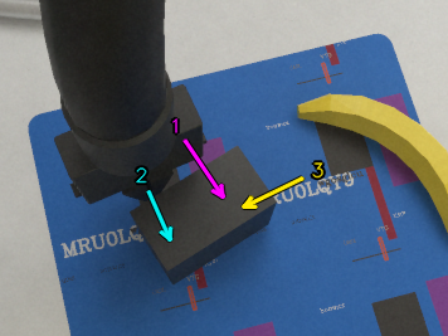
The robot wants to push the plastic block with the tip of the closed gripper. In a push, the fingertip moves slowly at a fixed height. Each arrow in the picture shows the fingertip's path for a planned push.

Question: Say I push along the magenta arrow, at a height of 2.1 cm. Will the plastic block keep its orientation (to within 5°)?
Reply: No.
